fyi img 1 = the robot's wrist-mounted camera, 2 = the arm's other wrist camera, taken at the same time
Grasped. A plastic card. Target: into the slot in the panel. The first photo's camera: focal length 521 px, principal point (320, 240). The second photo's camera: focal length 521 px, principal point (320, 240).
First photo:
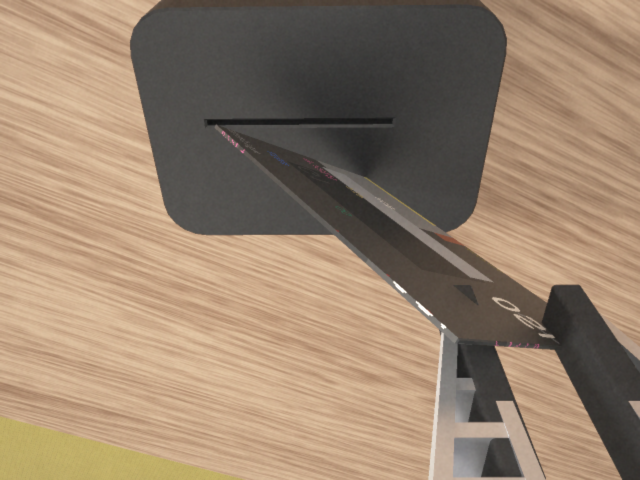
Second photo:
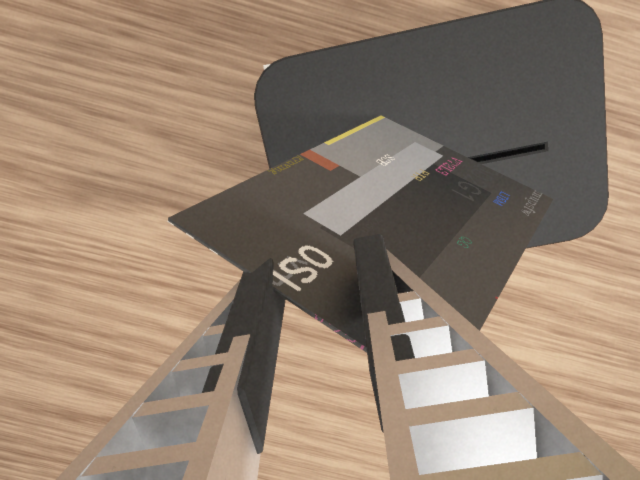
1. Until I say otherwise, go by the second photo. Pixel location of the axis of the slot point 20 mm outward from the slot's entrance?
(471, 177)
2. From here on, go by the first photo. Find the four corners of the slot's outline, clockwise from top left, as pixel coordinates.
(208, 121), (390, 119), (390, 125), (209, 126)
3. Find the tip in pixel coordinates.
(299, 155)
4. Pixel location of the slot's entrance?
(299, 123)
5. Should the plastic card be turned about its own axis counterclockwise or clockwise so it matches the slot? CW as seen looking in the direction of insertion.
Counterclockwise
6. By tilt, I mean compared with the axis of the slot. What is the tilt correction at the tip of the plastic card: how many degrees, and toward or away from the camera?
6.2° toward the camera
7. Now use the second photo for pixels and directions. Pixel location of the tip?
(461, 156)
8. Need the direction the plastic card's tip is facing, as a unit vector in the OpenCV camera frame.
[0.52, -0.39, 0.76]
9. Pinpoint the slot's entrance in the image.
(455, 164)
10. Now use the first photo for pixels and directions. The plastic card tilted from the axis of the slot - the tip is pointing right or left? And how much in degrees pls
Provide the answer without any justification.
30.7° left
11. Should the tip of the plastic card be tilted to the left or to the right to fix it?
The tip should be tilted to the right.
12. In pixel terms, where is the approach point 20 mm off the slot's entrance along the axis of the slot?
(296, 154)
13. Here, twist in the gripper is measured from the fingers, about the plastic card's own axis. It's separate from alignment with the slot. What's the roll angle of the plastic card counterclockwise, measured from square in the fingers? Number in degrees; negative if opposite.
-30.7
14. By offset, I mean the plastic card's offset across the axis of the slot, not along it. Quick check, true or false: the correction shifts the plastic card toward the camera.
True
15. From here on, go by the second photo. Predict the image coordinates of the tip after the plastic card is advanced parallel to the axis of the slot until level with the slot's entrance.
(453, 150)
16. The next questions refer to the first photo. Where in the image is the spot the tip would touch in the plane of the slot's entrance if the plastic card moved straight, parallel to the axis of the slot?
(300, 137)
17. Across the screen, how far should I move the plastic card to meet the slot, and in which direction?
0.7 mm to the left
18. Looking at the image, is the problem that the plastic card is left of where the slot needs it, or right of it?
It's right of it.
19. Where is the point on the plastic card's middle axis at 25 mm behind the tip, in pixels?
(347, 192)
